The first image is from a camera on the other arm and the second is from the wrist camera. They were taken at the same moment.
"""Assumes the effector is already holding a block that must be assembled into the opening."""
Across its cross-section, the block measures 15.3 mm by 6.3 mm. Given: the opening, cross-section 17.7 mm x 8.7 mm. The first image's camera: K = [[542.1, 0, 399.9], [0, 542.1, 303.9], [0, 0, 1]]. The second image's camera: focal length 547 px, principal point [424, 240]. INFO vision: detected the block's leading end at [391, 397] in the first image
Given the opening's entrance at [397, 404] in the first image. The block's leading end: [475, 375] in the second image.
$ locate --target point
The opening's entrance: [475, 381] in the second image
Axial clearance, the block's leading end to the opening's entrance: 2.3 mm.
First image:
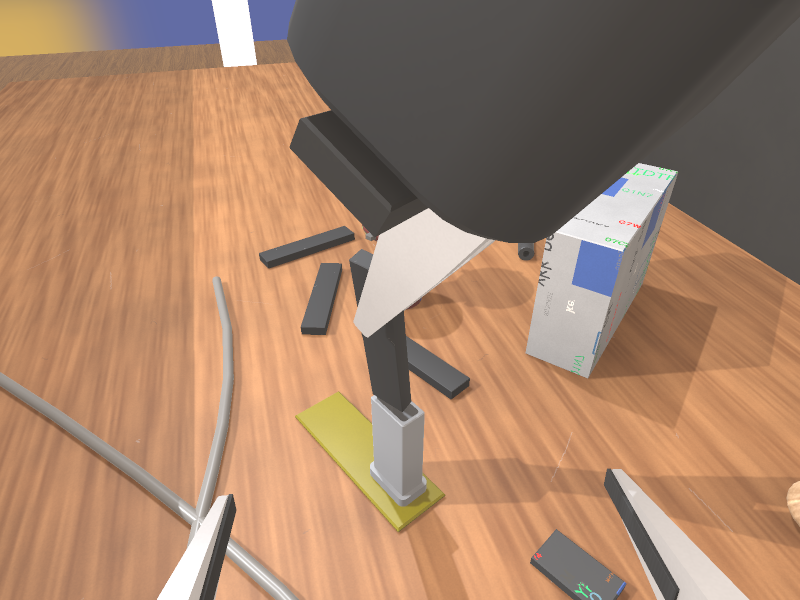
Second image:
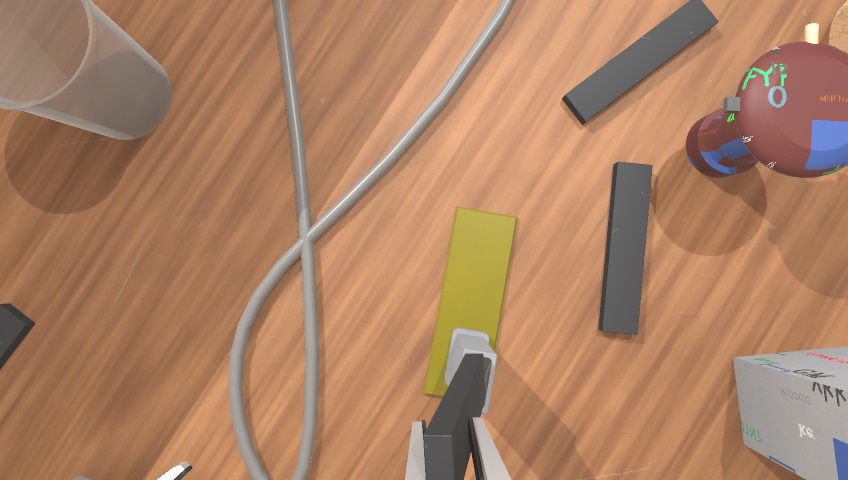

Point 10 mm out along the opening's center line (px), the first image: [397, 386]
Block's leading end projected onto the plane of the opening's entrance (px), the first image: [391, 401]
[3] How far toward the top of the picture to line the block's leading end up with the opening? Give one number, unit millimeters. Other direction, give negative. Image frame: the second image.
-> -2.6
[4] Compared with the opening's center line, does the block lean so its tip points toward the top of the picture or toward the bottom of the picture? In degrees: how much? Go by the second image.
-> Up, 4 degrees
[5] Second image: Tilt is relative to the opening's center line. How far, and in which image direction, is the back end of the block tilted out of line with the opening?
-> 11° to the left
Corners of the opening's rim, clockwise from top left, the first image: [375, 397], [391, 387], [420, 411], [403, 422]
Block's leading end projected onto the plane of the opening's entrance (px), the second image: [474, 374]
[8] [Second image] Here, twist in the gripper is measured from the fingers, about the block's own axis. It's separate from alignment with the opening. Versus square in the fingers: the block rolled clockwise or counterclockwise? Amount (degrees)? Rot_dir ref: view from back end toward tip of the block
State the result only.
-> Counterclockwise, 1 degree
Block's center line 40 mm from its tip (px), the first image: [383, 334]
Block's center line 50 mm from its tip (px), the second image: [455, 429]
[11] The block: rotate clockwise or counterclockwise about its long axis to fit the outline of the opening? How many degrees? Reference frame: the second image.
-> Clockwise, 13 degrees
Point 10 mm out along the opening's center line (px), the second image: [478, 388]
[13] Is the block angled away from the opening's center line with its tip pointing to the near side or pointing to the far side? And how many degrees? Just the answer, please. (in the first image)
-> Far side, 11 degrees
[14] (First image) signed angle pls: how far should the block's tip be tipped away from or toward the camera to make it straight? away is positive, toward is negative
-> -11°
